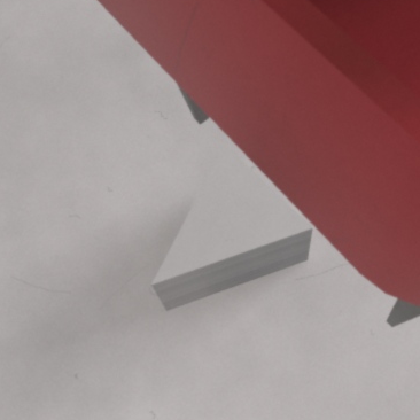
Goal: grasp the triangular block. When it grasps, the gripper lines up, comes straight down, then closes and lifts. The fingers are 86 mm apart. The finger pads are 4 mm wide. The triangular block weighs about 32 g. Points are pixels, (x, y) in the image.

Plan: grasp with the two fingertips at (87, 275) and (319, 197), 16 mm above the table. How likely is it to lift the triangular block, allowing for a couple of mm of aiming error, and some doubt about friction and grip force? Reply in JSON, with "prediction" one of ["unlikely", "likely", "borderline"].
{"prediction": "borderline"}
